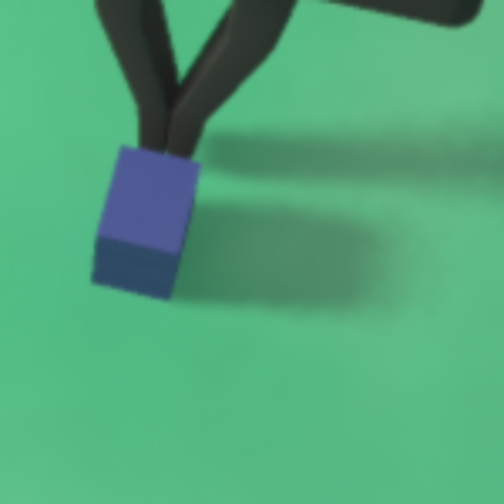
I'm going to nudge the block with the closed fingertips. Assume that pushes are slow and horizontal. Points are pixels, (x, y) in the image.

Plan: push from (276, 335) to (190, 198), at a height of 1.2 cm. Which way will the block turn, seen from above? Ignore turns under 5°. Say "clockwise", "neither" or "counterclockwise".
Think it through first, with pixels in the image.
In the image, it goes mostly up.
The center of mass is at (145, 223). Projected to the push's height, it's at (144, 227).
The push's line passes right of the center of mass.
Pushing up, right of the center of mass, turns it counterclockwise.
Answer: counterclockwise
